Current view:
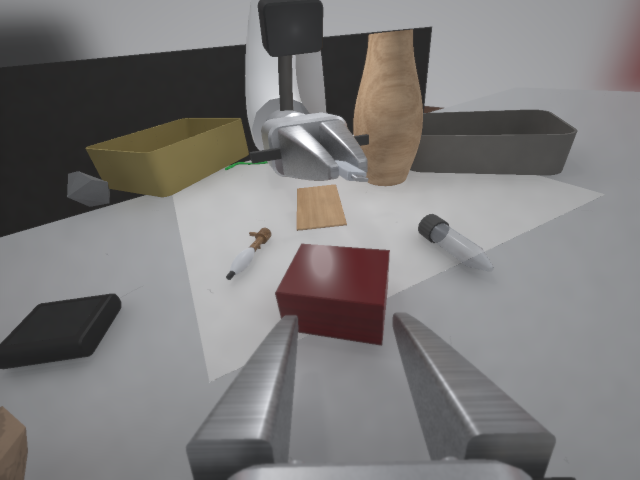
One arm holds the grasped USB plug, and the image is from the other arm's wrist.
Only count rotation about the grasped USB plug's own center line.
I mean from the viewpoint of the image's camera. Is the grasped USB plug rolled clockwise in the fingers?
Yes
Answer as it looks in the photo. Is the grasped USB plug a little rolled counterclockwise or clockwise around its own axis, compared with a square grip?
Clockwise
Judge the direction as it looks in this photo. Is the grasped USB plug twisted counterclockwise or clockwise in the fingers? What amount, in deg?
14° clockwise
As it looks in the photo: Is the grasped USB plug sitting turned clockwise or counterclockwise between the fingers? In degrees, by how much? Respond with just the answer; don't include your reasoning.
14° clockwise
